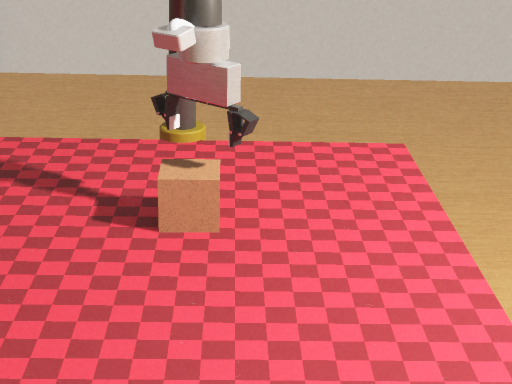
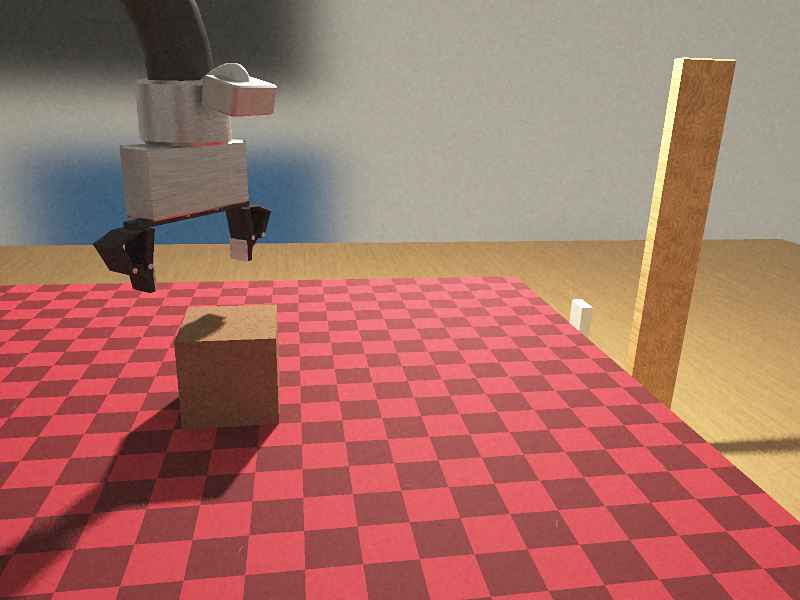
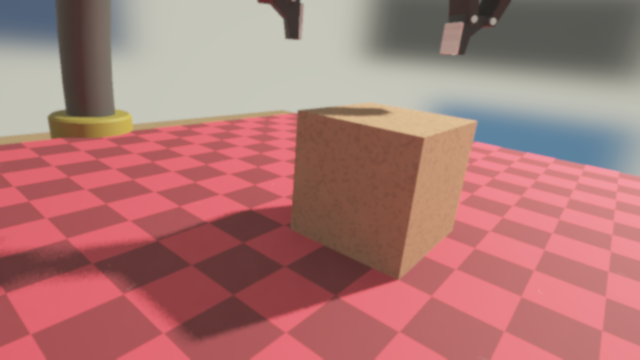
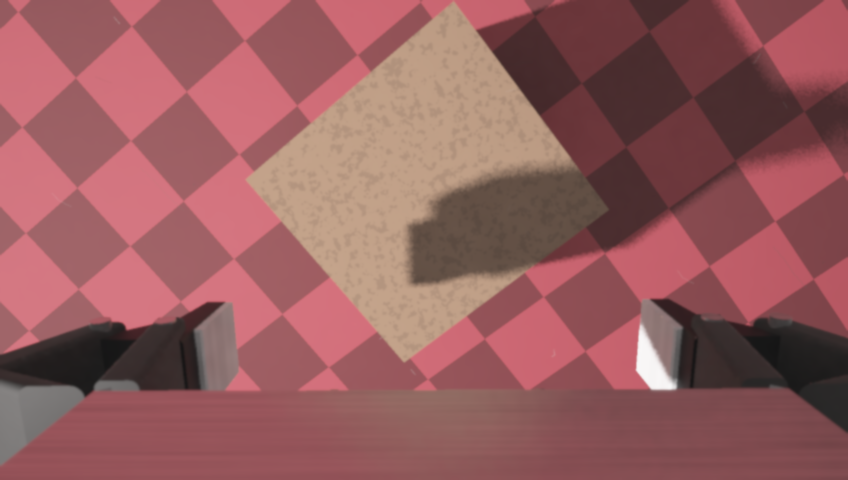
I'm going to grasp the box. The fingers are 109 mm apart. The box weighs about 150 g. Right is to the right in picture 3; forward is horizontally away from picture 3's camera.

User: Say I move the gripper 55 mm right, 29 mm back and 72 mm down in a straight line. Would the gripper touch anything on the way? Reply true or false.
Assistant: true
